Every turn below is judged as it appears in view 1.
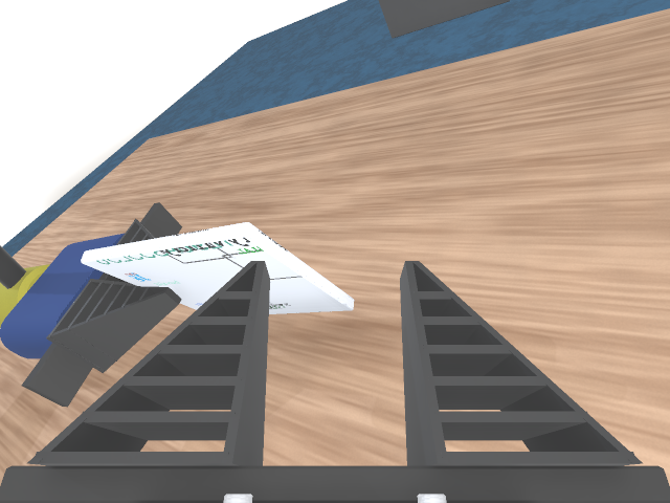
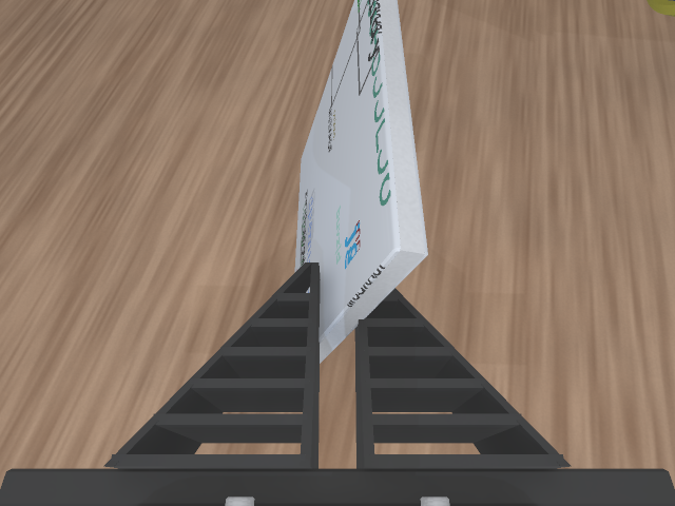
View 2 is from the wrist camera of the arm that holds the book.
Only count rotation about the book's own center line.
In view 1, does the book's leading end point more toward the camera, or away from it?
Toward
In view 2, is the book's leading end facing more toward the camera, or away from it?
Away
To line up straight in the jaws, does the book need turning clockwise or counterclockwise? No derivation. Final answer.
Clockwise
